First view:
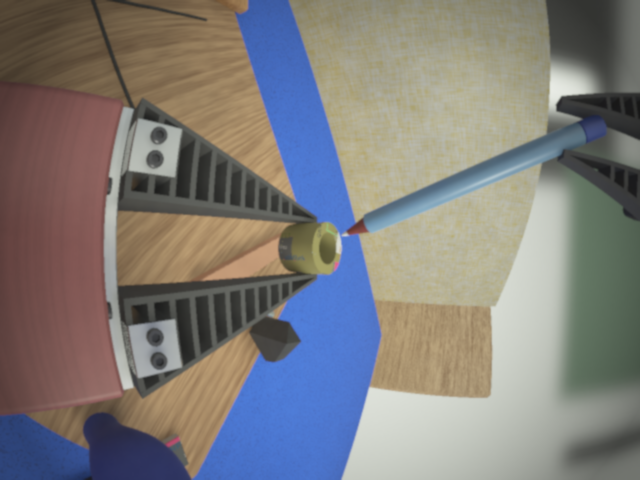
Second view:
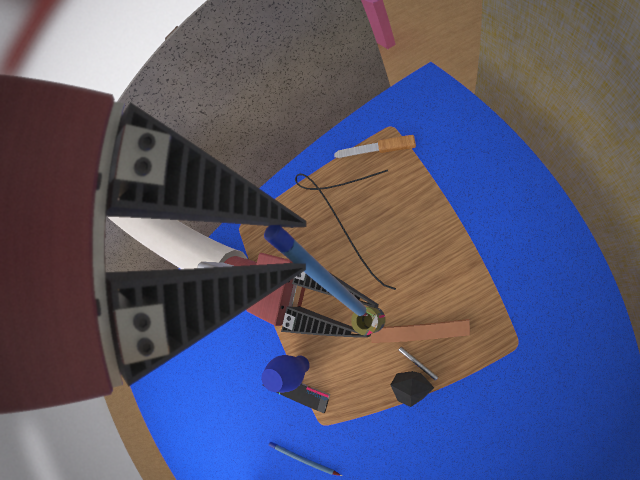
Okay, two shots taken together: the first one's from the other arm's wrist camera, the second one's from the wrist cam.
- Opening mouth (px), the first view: [328, 248]
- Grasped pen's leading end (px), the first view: [341, 235]
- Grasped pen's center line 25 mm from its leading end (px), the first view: [381, 218]
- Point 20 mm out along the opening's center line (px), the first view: [361, 248]
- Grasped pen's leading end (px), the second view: [367, 315]
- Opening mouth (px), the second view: [364, 321]
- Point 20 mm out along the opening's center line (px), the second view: [355, 322]
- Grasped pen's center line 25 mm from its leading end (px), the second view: [357, 307]
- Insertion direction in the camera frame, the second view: [0.53, 0.18, 0.83]
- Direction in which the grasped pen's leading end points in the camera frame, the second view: [0.46, 0.50, 0.73]
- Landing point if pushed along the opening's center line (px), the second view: [369, 315]
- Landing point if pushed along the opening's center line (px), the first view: [331, 235]
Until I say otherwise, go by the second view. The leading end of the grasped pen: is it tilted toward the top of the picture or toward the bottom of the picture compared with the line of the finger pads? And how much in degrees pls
30.0° down
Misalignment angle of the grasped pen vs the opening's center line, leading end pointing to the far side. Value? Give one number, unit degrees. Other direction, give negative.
5.6
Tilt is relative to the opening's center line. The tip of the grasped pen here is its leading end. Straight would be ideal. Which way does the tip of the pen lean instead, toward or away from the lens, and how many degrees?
Away from the lens, 5.6°
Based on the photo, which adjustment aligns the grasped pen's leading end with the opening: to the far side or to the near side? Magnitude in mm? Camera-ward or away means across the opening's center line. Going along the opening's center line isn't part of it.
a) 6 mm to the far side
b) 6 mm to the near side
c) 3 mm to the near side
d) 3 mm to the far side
a
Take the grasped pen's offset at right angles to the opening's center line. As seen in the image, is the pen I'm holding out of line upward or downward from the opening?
upward
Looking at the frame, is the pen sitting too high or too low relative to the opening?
Too high
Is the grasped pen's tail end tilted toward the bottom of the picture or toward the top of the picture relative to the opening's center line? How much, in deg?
18.6° up
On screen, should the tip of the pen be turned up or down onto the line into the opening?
up
